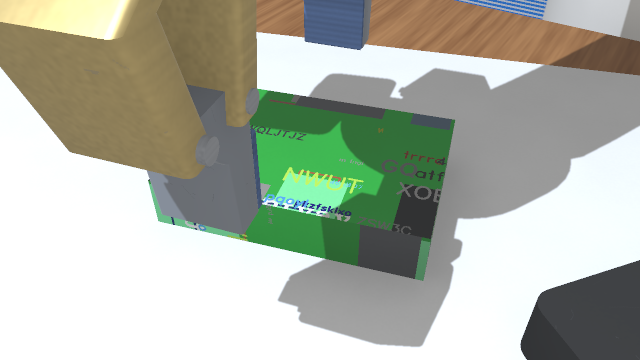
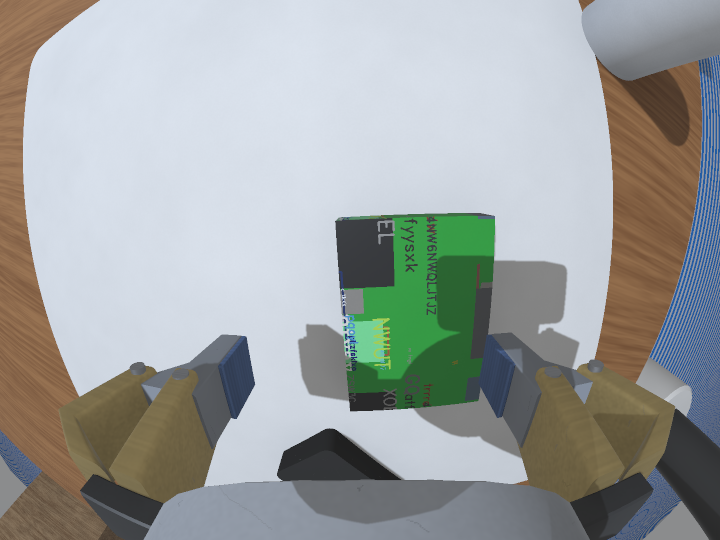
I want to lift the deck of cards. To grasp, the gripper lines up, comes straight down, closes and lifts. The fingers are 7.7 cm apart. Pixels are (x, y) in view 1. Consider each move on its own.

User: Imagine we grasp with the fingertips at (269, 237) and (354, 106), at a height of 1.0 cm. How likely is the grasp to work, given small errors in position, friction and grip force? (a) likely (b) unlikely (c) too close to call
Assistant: a

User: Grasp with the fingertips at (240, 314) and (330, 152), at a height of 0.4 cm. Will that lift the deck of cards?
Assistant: No.

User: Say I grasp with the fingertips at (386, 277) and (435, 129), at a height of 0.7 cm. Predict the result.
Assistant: It's held firmly, and lifts cleanly.

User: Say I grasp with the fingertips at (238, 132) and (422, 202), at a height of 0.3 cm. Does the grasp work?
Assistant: No

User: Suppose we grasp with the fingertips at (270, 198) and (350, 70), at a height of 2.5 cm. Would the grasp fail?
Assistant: Yes.

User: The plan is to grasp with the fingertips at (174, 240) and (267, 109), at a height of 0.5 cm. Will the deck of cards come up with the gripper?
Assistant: Yes.
